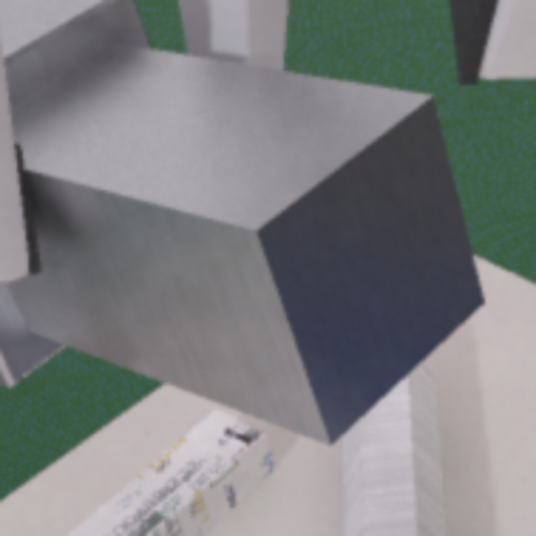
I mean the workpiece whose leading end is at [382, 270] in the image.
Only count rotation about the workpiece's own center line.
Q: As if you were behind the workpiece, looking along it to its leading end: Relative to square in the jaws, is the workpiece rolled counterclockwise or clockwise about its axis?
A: Clockwise

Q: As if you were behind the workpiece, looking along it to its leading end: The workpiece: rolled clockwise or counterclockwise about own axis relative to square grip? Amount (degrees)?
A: Clockwise, 15.1°

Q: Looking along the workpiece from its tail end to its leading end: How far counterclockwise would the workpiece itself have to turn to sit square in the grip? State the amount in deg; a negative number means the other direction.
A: 15.1
